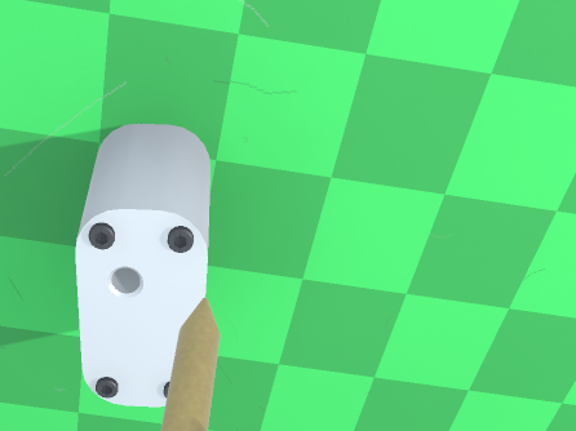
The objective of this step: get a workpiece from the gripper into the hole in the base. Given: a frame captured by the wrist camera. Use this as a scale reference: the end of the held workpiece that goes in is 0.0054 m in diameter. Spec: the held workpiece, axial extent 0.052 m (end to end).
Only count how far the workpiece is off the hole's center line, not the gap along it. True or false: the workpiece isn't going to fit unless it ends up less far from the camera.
False
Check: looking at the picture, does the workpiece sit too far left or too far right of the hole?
Too far right
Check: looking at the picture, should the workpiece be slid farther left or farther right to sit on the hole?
Farther left
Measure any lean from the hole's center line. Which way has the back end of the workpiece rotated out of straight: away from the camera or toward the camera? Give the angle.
Away from the camera, 2°
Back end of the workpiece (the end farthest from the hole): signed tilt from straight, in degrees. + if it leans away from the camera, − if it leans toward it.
2°
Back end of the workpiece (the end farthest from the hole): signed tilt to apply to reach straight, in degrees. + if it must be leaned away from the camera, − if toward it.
-2°
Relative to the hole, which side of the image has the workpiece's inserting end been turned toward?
Right
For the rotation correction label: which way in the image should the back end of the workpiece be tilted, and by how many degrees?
Right, 4°
